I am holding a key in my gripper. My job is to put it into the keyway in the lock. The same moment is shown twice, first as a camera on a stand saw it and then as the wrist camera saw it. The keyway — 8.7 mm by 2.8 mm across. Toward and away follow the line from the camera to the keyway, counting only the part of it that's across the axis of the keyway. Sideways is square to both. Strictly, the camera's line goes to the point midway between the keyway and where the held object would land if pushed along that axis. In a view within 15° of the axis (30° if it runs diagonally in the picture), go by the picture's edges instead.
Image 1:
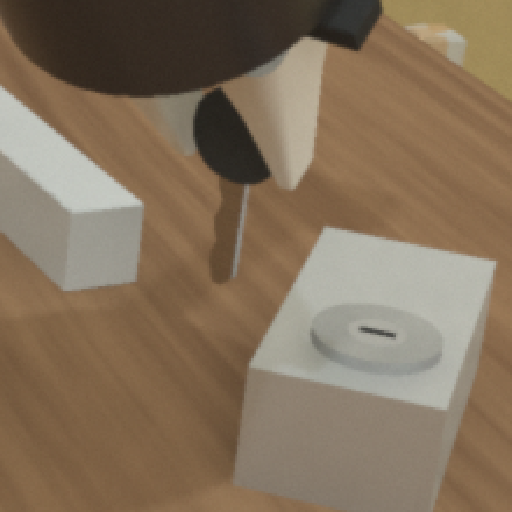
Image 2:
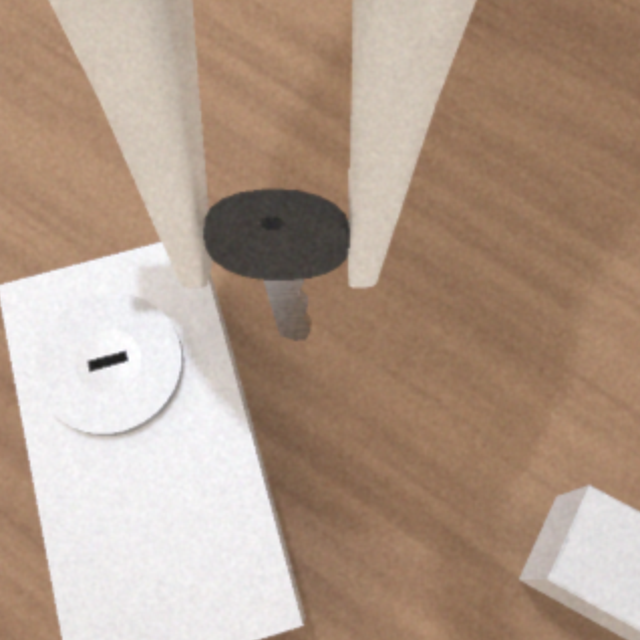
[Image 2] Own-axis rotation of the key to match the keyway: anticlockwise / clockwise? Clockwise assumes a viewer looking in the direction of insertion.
anticlockwise
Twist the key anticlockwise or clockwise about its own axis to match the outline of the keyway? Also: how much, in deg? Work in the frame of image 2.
anticlockwise, 17°
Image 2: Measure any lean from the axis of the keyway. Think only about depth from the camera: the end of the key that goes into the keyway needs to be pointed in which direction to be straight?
Away from the camera
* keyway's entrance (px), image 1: (377, 332)
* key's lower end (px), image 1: (218, 281)
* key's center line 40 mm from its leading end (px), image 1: (239, 135)
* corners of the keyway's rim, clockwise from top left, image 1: (360, 326), (396, 334), (394, 338), (358, 331)
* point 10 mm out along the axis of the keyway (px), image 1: (383, 294)
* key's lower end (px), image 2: (299, 336)
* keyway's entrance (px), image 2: (108, 361)
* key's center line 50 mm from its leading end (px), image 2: (270, 205)
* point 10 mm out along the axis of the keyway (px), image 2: (94, 347)
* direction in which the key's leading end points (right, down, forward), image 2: [0.06, 0.37, 0.93]
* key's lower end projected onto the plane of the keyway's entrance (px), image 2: (300, 337)
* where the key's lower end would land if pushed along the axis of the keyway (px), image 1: (217, 286)
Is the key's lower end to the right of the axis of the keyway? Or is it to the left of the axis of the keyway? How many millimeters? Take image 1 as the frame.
left, 39 mm
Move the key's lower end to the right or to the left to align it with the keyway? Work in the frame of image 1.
right
